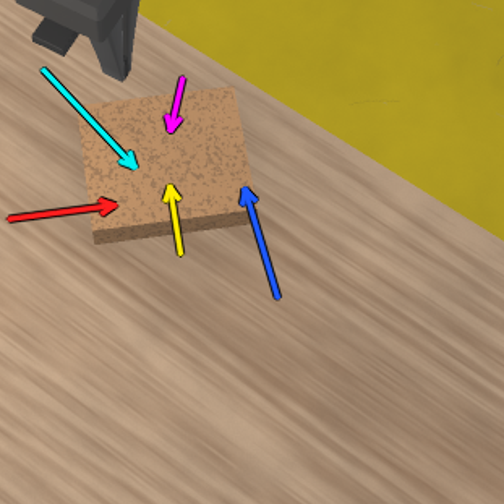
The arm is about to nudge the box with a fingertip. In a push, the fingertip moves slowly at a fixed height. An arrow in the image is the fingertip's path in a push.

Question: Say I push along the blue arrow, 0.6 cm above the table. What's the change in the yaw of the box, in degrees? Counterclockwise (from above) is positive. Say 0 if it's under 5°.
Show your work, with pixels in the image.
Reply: The push goes from (277, 297) to (245, 189).
In the image, it goes mostly up.
The center of mass is at (165, 164).
The push's line passes right of the center of mass.
Pushing up, right of the center of mass, turns it counterclockwise.
Answer: 19
